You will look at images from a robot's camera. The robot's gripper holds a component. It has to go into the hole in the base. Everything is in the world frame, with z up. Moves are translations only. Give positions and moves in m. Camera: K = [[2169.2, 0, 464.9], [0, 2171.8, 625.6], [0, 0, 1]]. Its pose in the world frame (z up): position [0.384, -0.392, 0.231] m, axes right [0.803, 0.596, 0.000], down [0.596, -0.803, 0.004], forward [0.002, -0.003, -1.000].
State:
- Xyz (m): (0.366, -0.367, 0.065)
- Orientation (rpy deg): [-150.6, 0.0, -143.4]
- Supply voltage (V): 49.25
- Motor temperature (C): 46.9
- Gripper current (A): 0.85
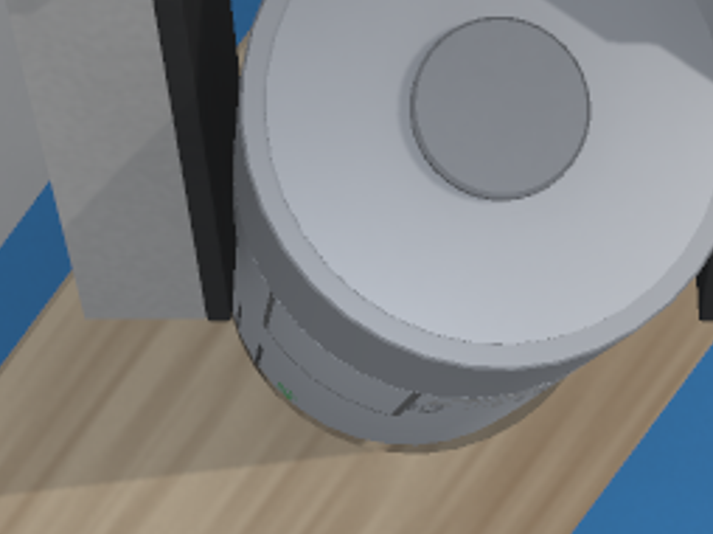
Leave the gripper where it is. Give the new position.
(0.366, -0.367, 0.065)
